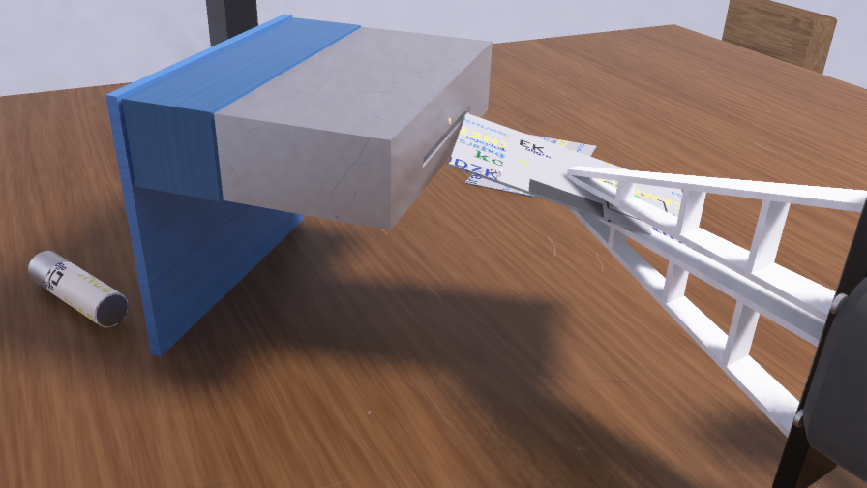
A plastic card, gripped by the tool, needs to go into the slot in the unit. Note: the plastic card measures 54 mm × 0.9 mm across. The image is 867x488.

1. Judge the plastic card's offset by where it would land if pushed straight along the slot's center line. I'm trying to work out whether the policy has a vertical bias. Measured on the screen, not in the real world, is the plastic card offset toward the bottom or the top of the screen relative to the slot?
Bottom

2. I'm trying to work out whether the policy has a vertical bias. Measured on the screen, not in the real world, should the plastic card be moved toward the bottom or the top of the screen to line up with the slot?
Top

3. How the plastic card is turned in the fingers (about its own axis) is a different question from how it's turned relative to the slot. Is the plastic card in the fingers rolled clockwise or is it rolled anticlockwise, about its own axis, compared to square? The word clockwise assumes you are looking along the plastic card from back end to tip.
clockwise

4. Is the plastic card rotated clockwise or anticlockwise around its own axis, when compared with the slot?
clockwise

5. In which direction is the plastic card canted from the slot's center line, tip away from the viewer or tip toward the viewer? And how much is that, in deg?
14.1 deg toward

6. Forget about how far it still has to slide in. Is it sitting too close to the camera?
Yes

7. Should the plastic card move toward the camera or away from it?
away
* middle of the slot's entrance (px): (448, 133)
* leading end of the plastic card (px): (457, 137)
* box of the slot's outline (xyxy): [423, 106, 469, 165]
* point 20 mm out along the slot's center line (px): (503, 141)
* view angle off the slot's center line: 74.9 deg
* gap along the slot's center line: 5 mm
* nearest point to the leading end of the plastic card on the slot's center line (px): (461, 135)
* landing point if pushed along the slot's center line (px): (444, 135)
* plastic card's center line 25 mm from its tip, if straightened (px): (528, 147)
